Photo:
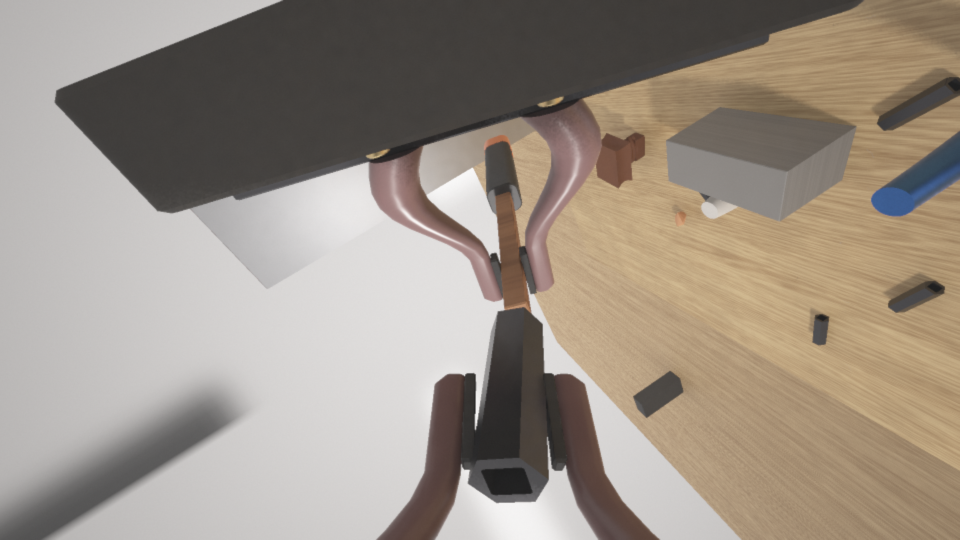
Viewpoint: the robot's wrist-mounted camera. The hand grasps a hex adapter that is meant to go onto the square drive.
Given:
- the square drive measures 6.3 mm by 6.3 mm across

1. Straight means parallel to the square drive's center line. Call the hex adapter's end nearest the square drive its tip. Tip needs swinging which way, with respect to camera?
Toward the camera.
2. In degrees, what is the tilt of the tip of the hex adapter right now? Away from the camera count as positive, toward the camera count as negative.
+10°
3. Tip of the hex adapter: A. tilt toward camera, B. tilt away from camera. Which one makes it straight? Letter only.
A
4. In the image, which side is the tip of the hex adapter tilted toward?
Right
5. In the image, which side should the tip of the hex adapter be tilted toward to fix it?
Left
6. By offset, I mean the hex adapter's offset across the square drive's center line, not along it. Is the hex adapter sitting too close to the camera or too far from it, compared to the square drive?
Too close
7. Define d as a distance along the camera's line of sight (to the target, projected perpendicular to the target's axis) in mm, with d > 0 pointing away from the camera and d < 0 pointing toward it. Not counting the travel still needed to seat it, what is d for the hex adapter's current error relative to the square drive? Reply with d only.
-4.5
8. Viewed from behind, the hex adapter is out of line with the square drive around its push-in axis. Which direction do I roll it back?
Counterclockwise
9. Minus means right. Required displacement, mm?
-0.9 mm
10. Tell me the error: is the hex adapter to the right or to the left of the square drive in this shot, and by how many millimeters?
To the left, 0.9 millimeters
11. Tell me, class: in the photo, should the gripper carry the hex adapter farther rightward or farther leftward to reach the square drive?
It should carry it farther rightward.
